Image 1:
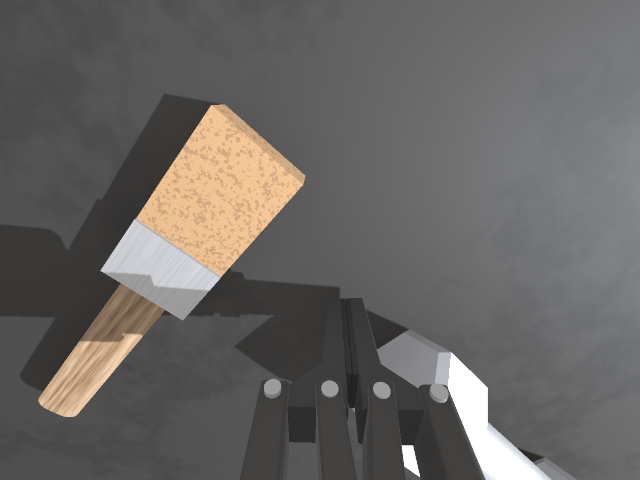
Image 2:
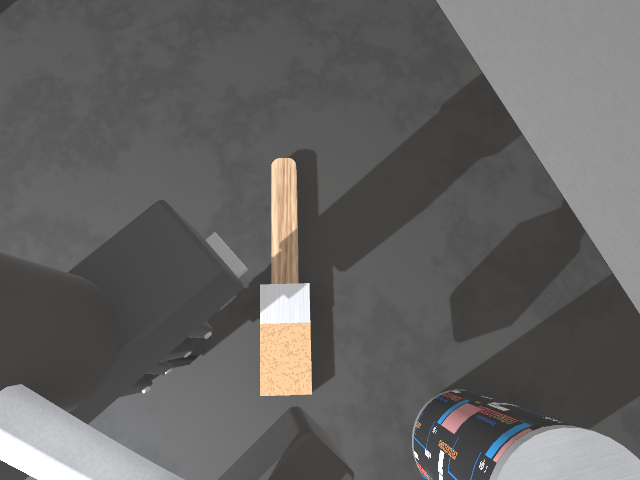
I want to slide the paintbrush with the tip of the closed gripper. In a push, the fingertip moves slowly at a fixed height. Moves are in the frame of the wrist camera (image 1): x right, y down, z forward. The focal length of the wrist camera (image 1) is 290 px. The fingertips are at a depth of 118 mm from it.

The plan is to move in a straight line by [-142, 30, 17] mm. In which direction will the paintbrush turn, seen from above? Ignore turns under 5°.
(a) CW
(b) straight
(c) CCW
a
